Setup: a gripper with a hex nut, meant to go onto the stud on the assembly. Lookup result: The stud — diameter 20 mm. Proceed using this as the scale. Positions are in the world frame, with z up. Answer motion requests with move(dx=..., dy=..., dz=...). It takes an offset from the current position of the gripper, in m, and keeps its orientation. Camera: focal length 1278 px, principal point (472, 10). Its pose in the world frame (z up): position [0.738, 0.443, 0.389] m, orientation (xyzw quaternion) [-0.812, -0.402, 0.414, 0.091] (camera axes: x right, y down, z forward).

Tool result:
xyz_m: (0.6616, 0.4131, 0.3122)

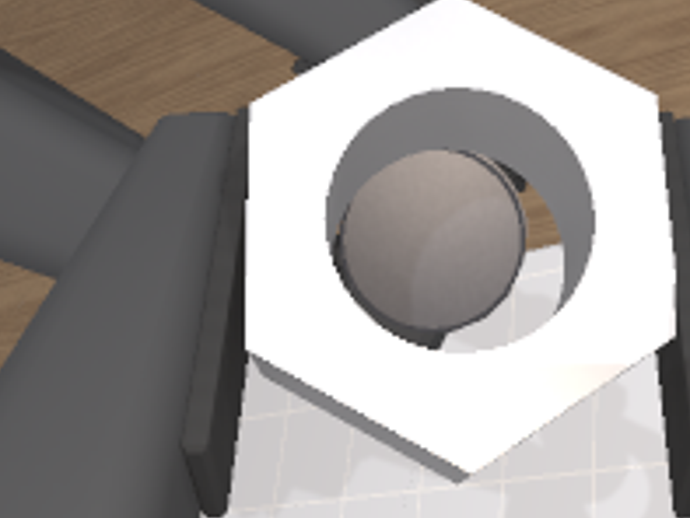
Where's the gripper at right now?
(0.6616, 0.4131, 0.3122)
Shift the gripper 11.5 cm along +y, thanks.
move(dx=0.0000, dy=0.1150, dz=0.0000)
